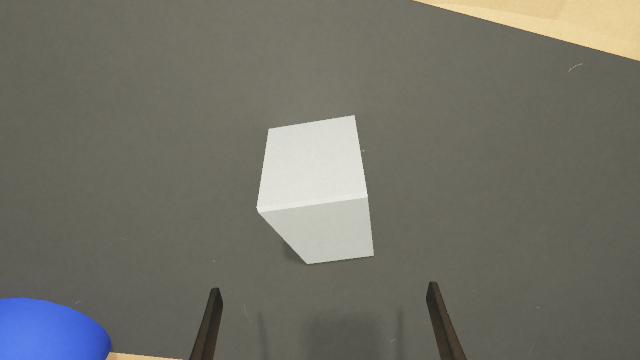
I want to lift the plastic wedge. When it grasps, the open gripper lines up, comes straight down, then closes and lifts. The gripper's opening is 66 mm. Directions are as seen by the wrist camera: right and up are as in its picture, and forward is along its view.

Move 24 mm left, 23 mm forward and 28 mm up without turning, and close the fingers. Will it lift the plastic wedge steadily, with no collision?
No.

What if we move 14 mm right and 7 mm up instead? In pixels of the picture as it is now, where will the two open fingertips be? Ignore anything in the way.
(265, 275) and (471, 269)
